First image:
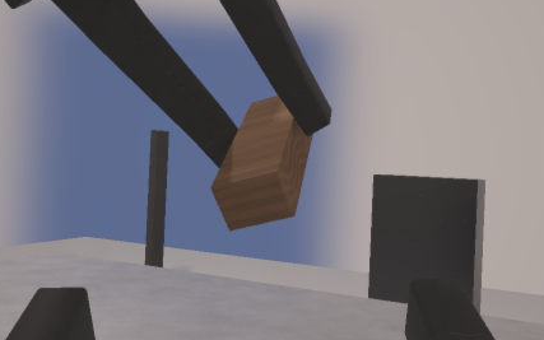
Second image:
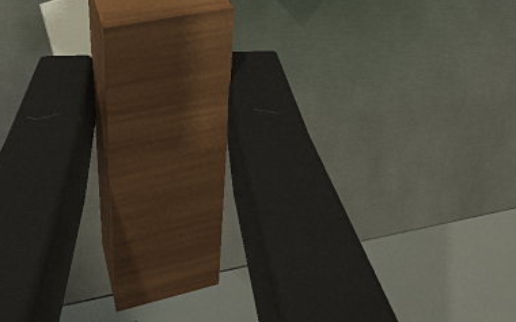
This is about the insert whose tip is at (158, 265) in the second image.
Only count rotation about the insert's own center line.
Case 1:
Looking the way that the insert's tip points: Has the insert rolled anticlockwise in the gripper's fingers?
Yes
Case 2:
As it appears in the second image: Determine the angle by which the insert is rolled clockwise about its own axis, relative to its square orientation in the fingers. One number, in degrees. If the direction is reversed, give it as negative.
-15
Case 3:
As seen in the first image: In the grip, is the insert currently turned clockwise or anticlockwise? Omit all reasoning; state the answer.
Clockwise
